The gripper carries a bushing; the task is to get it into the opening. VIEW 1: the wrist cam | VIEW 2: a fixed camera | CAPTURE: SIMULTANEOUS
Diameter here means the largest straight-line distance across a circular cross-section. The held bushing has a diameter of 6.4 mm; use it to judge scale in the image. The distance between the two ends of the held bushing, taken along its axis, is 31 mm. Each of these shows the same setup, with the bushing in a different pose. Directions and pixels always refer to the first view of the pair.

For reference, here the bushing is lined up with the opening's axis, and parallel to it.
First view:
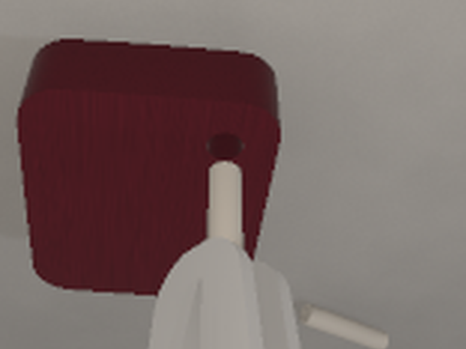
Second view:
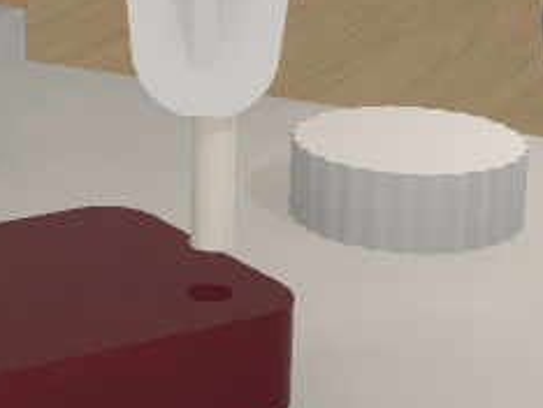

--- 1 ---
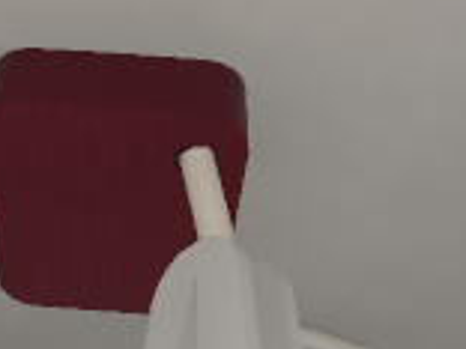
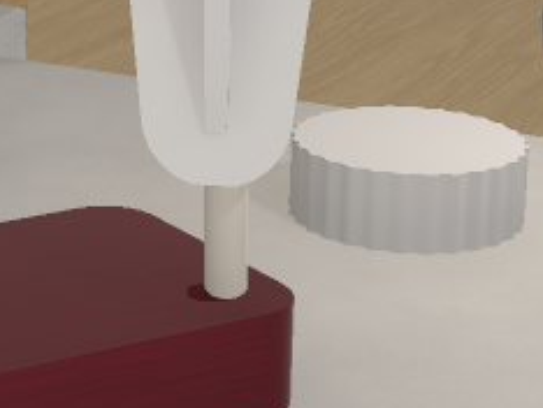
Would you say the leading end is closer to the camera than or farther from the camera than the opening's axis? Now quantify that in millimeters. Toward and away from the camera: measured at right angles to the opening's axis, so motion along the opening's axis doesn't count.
2.1 mm closer
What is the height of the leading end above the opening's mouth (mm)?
1.2
